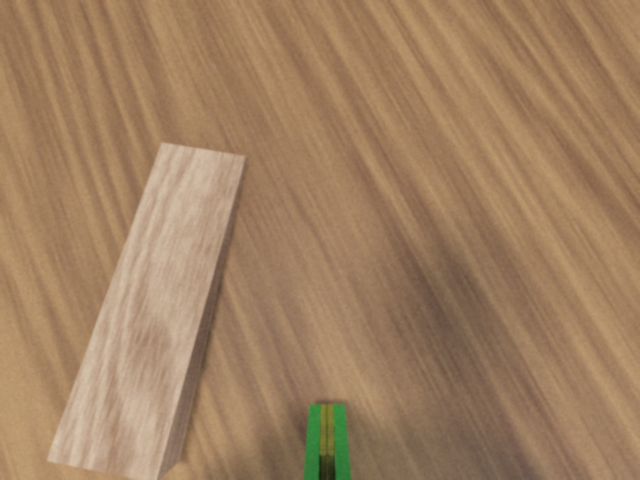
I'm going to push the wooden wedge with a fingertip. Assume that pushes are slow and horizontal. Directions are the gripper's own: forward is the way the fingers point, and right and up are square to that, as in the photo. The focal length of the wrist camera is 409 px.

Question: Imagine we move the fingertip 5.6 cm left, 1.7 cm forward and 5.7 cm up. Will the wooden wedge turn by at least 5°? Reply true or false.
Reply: true

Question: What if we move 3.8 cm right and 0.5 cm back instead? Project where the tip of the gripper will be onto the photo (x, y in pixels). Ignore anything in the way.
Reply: (440, 436)

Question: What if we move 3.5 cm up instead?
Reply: (326, 329)
